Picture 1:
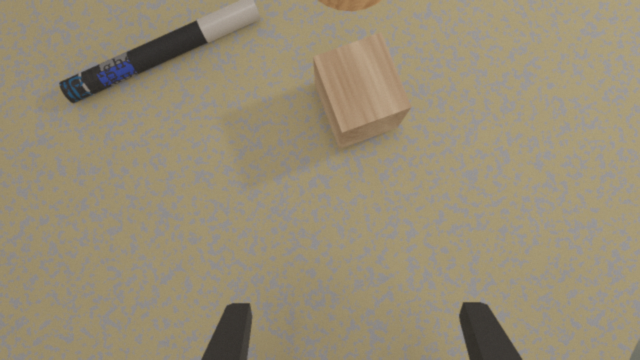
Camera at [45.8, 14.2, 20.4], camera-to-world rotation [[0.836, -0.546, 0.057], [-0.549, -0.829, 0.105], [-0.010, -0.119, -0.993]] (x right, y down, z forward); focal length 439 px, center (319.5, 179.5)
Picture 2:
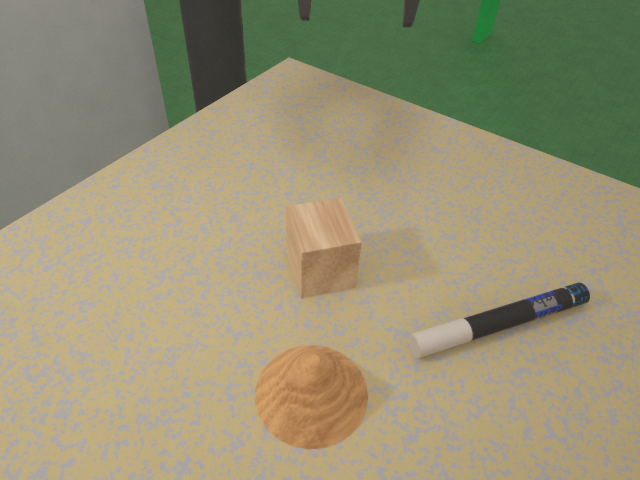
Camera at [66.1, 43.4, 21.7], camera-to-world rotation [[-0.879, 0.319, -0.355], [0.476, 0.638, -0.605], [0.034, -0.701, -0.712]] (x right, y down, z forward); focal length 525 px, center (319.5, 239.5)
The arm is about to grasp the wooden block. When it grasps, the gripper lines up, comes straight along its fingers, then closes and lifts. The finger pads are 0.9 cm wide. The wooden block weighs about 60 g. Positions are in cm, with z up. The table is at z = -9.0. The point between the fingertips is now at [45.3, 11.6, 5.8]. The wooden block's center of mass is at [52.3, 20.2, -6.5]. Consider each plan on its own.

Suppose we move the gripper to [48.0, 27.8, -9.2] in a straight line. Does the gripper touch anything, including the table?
Yes.

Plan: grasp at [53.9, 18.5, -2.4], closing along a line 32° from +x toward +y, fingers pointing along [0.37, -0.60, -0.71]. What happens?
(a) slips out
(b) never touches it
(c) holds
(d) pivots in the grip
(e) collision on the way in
b

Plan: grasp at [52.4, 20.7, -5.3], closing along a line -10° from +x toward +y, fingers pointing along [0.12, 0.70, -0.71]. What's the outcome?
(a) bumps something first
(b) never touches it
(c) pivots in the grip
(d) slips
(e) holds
e
